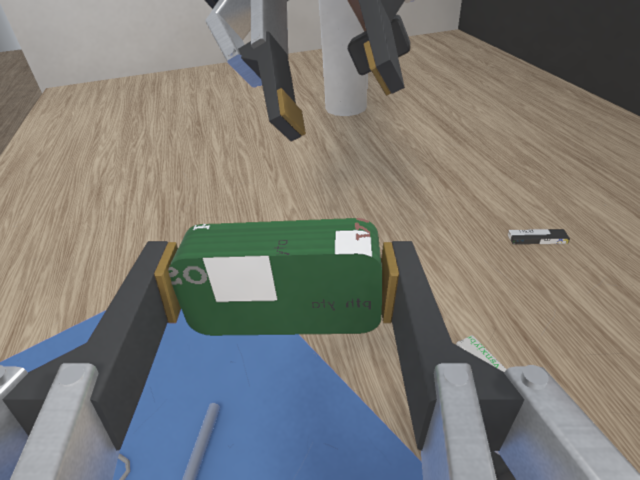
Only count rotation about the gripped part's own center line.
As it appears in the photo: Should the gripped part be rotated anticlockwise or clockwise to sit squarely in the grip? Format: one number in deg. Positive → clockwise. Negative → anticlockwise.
5
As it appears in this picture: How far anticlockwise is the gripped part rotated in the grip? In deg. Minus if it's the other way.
5
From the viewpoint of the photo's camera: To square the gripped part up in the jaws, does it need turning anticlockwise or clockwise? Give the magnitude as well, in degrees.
Clockwise, 5 degrees
